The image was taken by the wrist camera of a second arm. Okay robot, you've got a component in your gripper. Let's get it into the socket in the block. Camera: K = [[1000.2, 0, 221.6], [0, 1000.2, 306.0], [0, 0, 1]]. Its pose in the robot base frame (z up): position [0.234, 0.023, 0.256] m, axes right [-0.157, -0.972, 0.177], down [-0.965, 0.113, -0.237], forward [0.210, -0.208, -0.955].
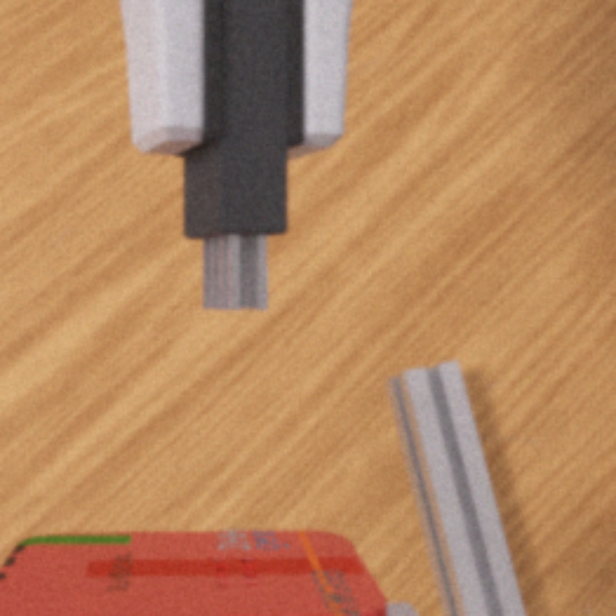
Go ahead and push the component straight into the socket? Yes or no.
No. Twist the component 16° clockwise, as seen from its back end. Then guide it straight in.
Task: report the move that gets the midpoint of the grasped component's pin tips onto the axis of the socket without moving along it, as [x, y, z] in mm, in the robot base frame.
[0.0, 0.0, 0.0]
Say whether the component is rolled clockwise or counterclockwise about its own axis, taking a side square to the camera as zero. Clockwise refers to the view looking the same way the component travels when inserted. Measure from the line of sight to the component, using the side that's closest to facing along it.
counterclockwise
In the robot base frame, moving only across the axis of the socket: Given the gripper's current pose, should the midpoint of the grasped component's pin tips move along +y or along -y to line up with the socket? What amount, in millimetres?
0.0 mm
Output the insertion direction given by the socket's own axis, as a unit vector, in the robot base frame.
[-0.96, 0.11, -0.25]
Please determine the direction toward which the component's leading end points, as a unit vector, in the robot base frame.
[-0.96, 0.11, -0.25]
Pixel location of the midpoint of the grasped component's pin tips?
x=233, y=309
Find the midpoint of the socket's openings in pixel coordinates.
x=235, y=571
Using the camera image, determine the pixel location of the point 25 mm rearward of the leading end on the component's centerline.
x=232, y=28
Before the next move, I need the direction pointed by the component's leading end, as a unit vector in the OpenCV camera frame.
[0.00, 1.00, 0.02]
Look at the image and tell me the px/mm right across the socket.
11.1
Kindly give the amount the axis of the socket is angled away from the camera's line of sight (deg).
74°
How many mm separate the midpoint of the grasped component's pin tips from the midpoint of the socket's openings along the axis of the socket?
23.5 mm
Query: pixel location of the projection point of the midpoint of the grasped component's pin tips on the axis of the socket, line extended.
x=234, y=309
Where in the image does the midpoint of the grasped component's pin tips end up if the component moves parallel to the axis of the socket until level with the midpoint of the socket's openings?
x=234, y=571
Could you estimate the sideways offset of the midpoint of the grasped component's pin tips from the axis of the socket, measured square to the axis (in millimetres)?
0.0 mm
